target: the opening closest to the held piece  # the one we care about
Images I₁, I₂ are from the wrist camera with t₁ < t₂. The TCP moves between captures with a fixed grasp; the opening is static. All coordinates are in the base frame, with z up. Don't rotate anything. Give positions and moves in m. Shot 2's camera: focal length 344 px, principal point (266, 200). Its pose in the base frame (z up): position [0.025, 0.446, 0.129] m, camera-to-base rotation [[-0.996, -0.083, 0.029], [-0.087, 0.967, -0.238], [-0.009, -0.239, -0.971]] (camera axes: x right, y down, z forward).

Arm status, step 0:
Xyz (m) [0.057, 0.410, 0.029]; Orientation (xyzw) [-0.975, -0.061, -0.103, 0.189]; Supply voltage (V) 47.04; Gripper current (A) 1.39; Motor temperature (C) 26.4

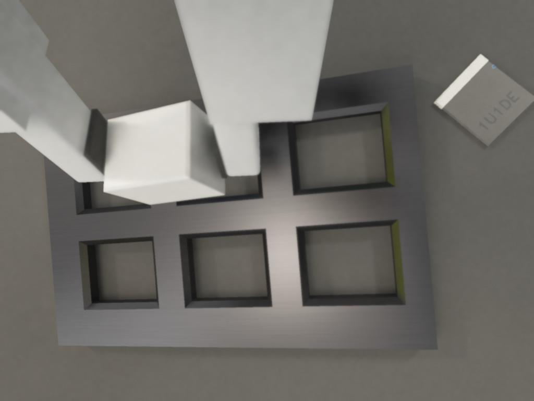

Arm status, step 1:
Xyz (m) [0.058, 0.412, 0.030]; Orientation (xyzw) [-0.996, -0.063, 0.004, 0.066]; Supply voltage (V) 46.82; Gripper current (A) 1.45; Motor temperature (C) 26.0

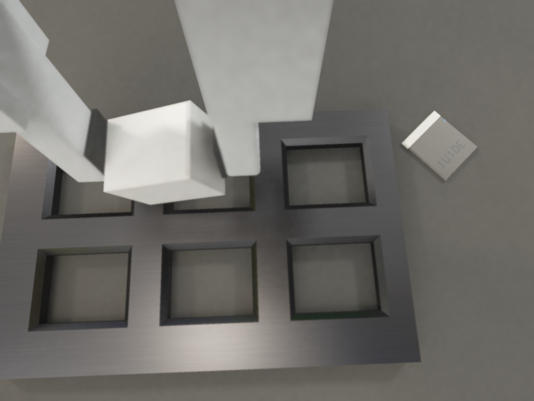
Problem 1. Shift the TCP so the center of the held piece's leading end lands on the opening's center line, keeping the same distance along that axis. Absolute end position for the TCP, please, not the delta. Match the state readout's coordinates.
[0.054, 0.409, 0.030]
